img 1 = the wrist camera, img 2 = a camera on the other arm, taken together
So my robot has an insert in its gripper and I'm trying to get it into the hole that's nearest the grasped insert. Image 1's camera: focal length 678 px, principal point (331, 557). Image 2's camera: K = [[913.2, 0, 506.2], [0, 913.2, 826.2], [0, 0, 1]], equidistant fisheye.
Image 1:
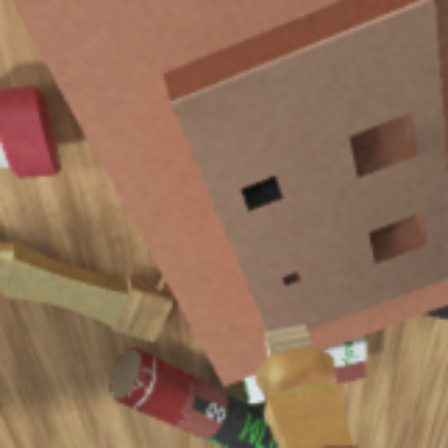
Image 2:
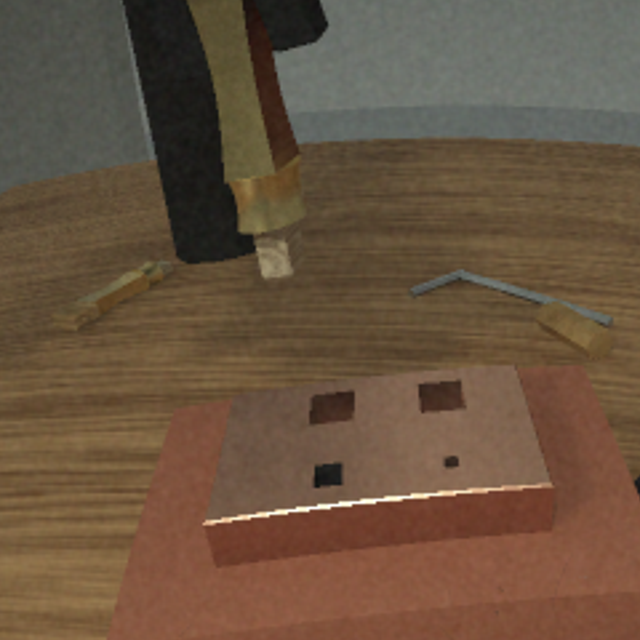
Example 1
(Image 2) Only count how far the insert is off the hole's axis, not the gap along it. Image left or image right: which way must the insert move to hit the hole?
Image right

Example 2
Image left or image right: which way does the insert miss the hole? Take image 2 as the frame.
Image left

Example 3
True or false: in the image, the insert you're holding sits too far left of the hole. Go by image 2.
True

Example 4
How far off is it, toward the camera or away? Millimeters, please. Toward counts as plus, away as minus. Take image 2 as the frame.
+4.3 mm

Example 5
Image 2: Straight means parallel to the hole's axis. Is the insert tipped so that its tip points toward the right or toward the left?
Its tip points toward the right.

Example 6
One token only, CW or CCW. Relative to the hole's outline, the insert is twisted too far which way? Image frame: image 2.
CW

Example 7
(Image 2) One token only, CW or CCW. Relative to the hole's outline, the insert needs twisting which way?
CCW

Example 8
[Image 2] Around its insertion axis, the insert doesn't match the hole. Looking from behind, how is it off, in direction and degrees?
Clockwise by 12°
